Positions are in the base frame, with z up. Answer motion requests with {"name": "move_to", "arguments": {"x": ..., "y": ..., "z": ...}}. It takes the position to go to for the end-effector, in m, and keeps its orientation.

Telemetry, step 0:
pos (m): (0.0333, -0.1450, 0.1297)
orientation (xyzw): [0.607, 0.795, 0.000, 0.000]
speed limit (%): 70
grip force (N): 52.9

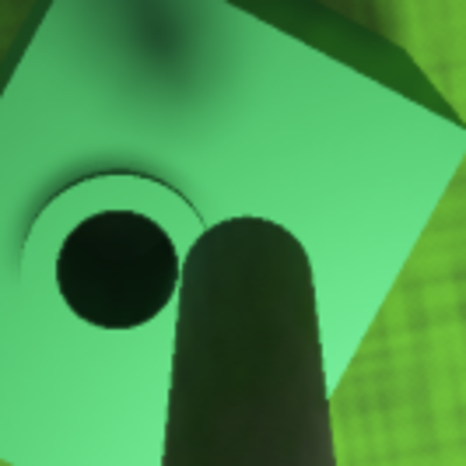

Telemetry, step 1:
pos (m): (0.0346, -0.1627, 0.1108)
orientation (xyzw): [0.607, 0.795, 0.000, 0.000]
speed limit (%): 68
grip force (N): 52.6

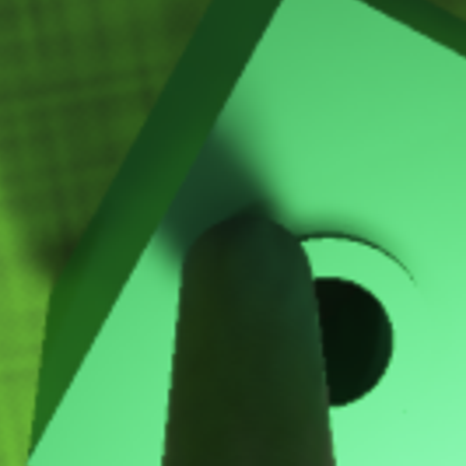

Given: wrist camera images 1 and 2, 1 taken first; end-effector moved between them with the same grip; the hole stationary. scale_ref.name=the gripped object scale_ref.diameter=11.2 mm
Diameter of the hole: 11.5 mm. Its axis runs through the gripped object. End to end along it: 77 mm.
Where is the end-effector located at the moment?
(0.0346, -0.1627, 0.1108)
